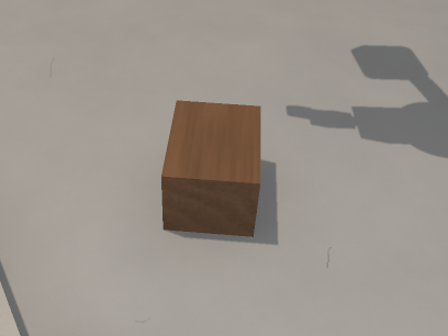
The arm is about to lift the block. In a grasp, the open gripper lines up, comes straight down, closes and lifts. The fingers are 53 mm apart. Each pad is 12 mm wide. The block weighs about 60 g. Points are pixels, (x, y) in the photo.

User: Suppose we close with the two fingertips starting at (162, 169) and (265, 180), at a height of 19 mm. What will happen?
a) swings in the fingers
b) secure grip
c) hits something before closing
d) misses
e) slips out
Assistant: b
